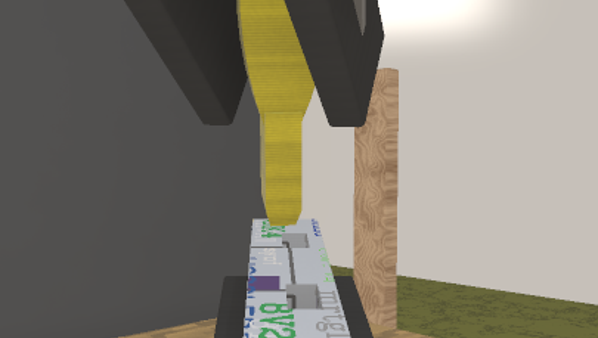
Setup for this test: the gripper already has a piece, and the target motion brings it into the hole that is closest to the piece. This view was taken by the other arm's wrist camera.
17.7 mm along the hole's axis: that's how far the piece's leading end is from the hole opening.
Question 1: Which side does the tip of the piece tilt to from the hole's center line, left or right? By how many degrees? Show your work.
Tip at (280, 217)
30 mm back along its center line: (279, 62)
If it were straight, that would be at (281, 61)
The difference has a component of 1.8 px left
At about 5.46 px/mm, that's 1.8 / 5.46 = 0.3 mm
Its rear end leans asin(0.3 / 30) = 1° that way, so its tip points right
=> right, 1°

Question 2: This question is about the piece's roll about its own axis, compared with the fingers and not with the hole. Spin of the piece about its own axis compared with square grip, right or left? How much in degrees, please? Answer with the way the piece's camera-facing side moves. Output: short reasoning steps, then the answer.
Across its tip, its midline runs from (268, 218) to (292, 217)
Square in the fingers, that would run from (269, 216) to (292, 219)
So it's rolled about 28° right
=> right, 28°

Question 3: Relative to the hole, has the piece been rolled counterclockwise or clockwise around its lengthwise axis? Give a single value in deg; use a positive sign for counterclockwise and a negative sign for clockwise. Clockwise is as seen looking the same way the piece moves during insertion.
5

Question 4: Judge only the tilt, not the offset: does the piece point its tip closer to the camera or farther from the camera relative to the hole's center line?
farther

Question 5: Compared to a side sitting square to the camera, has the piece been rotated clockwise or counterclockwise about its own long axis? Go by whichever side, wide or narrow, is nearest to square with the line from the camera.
counterclockwise

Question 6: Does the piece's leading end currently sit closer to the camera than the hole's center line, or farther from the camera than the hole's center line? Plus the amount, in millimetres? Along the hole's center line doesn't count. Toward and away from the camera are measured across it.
closer, 2.2 mm

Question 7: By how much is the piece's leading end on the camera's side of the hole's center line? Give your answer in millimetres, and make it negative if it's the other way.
2.2

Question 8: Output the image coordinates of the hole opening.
(303, 295)

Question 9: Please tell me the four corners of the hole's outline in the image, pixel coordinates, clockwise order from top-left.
(285, 283), (317, 283), (322, 309), (287, 309)

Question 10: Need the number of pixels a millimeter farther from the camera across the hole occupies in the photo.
1.9

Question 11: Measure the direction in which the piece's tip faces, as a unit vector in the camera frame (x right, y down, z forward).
[0.02, 0.94, 0.34]

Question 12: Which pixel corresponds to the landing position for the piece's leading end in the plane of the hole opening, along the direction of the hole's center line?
(280, 299)

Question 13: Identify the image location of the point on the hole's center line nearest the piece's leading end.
(304, 214)

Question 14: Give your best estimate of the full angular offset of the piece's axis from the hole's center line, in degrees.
4°
